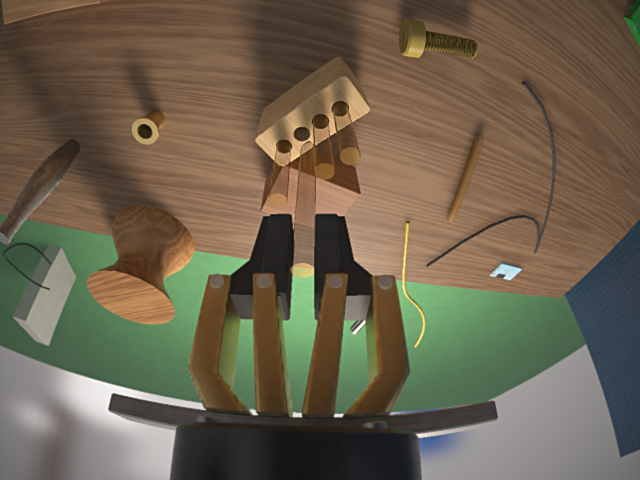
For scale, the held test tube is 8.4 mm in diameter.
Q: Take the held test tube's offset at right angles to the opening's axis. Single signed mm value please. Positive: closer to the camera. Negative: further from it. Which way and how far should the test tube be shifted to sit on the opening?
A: 4.2

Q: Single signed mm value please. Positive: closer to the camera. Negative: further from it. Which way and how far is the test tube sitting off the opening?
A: -4.2

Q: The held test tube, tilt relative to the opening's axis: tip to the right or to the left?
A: Right

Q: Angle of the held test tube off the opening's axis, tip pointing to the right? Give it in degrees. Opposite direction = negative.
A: 2

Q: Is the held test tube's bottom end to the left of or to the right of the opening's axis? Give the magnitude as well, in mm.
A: Right, 4.0 mm

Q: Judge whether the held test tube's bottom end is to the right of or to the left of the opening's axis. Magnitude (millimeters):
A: Right, 4.0 mm

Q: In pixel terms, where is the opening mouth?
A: (301, 134)

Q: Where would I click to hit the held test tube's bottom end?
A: (309, 142)

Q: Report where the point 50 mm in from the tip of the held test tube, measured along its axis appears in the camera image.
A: (305, 201)

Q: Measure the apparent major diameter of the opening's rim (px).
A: 17 px

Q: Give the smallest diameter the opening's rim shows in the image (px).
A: 15 px

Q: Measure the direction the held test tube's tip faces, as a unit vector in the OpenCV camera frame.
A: [0.00, -0.74, 0.67]

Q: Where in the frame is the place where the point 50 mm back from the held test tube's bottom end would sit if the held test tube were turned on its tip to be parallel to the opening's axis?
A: (309, 200)

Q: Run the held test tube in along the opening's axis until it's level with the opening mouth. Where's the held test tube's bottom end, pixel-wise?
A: (309, 140)
